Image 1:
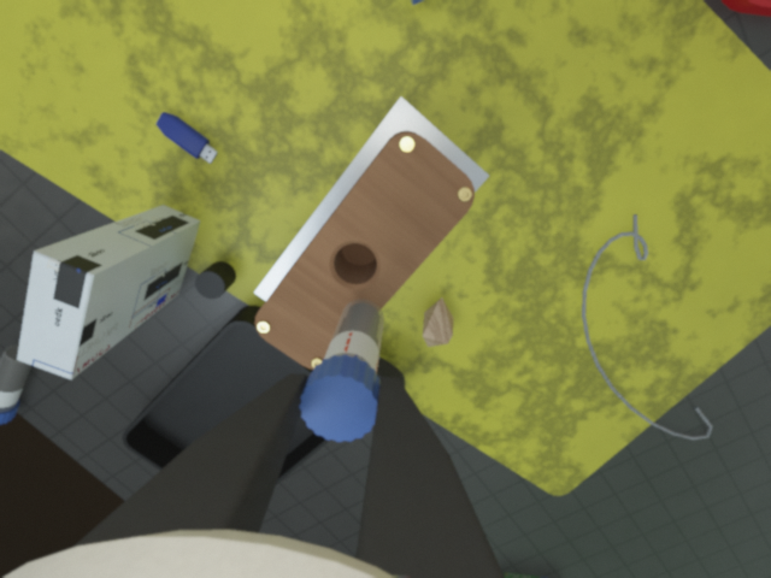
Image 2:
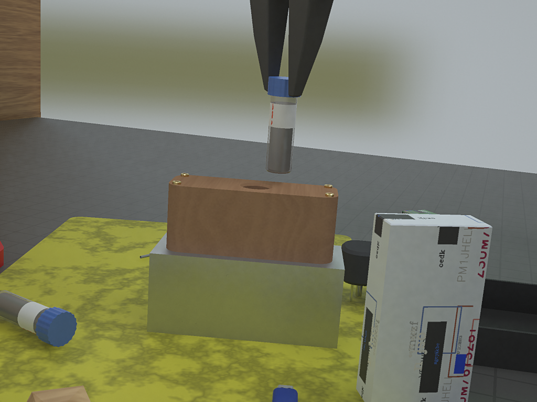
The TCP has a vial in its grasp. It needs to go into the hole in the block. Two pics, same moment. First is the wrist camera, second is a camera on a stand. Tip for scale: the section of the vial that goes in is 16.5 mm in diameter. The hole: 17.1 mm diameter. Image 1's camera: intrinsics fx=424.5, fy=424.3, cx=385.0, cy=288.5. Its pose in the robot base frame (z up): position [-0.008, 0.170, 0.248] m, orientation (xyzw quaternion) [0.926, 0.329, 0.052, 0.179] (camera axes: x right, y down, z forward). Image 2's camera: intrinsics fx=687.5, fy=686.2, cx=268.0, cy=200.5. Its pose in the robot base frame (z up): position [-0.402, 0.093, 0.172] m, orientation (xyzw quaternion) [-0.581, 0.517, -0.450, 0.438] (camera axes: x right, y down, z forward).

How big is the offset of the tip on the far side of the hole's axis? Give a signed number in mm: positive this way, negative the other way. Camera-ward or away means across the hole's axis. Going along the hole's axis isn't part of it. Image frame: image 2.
13.7
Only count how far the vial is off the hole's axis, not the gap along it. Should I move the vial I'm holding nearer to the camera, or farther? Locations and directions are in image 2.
I should move it nearer.
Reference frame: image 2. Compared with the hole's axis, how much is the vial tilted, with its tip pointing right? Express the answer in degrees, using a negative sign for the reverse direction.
0
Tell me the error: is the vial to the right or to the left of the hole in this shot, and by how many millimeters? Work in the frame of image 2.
To the right, 13.2 millimeters
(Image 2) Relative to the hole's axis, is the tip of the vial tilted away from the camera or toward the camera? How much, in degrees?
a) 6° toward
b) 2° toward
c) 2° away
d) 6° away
c
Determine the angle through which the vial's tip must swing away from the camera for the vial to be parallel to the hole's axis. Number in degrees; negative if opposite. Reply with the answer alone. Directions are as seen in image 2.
-2
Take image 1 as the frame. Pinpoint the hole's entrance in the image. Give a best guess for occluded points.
[355, 265]
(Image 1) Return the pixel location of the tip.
[363, 317]
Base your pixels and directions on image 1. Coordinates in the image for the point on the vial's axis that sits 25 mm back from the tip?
[355, 348]
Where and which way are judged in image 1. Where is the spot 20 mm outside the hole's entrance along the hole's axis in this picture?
[349, 283]
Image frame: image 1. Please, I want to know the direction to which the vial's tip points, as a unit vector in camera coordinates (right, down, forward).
[0.06, -0.34, 0.94]
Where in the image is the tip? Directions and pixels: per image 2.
[278, 171]
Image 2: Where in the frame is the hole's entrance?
[256, 186]
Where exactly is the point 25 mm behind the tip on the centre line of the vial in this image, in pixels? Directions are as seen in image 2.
[281, 132]
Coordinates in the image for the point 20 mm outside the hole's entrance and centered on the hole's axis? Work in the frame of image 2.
[258, 154]
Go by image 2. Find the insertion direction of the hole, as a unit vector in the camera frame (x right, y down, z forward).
[-0.07, 0.98, 0.21]
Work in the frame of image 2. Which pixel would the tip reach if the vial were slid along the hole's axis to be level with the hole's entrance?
[277, 183]
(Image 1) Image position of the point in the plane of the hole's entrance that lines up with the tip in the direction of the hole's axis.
[364, 309]
